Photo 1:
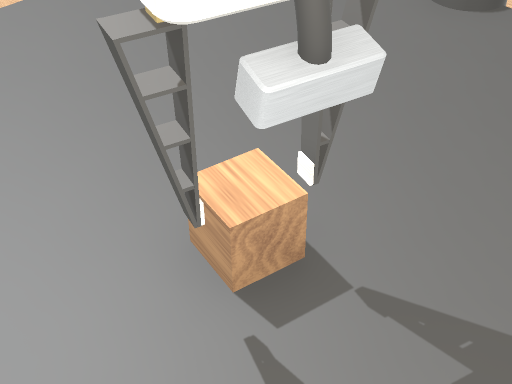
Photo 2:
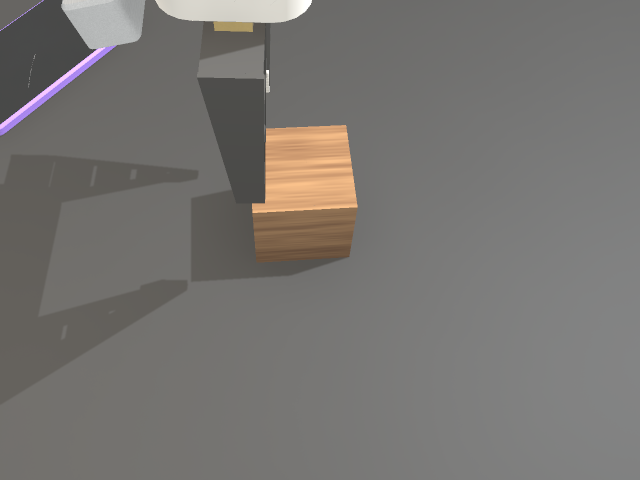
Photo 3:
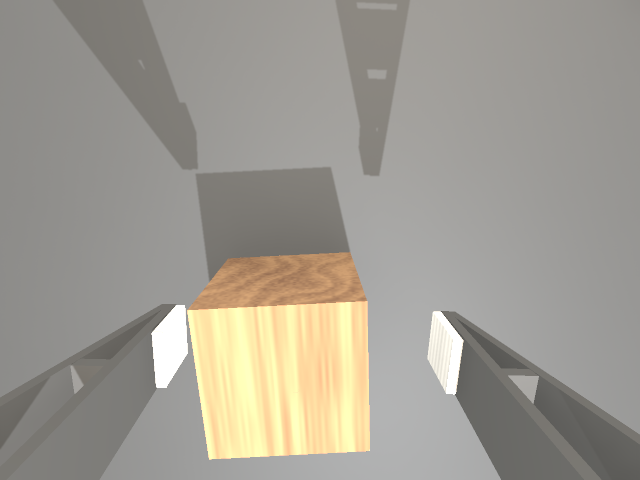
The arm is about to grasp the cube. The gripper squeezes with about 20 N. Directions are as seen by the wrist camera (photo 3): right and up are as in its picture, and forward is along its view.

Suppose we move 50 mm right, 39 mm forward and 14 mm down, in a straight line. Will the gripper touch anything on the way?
Yes.
